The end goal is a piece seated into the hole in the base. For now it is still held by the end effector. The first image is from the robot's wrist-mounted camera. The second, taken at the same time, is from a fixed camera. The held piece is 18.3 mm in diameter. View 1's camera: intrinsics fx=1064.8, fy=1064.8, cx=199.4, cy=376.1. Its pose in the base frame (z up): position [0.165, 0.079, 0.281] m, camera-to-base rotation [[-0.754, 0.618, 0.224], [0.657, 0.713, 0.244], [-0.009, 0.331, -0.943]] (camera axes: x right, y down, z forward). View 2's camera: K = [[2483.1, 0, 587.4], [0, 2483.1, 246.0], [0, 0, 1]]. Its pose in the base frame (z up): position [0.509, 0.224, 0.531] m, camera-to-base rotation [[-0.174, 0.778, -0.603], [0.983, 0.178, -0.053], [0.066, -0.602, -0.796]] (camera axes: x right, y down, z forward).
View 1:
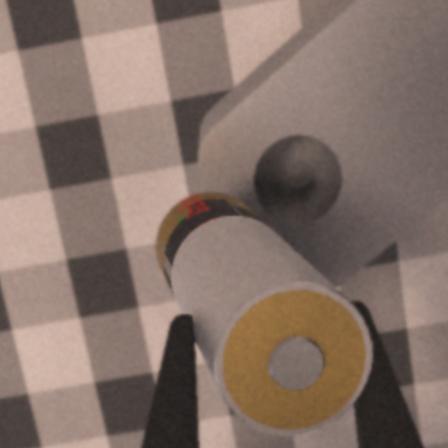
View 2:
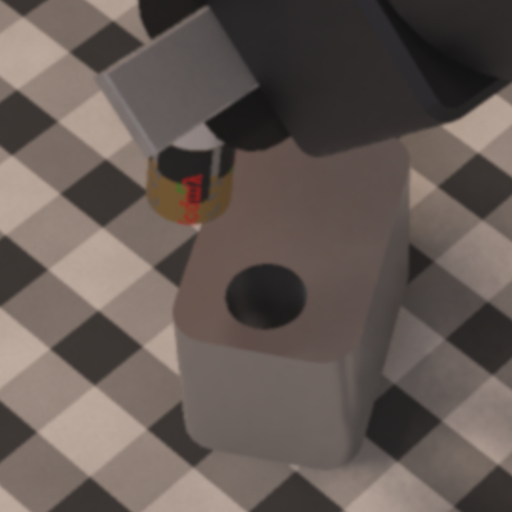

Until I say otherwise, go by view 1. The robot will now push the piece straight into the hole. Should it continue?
No. Tilt the piece's tail end 9° left, pivoting on its tip. Move the piece 0.0194 m right and 0.0023 m up in the image. Then push it straight in.

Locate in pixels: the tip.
(208, 245)

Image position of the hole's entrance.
(297, 180)

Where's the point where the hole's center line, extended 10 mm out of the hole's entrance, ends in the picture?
(301, 187)

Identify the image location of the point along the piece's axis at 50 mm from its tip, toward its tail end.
(268, 325)

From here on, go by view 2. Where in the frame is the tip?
(188, 195)

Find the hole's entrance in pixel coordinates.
(266, 296)

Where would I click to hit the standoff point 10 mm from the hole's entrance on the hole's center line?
(264, 271)

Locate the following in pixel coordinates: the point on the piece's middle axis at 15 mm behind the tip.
(192, 146)

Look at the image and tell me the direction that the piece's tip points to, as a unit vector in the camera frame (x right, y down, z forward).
[-0.17, 0.67, 0.72]

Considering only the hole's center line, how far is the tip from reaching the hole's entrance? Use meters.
0.0558 m

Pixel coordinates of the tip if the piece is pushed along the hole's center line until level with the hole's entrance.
(203, 342)

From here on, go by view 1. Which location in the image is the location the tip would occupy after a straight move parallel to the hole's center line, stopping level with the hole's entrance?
(209, 190)

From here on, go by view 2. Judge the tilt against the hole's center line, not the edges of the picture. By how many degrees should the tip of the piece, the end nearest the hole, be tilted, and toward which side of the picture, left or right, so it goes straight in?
7° to the right

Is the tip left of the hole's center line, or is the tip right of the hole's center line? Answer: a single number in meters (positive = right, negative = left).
-0.0156

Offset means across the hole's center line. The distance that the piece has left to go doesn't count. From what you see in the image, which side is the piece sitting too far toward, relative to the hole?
The left
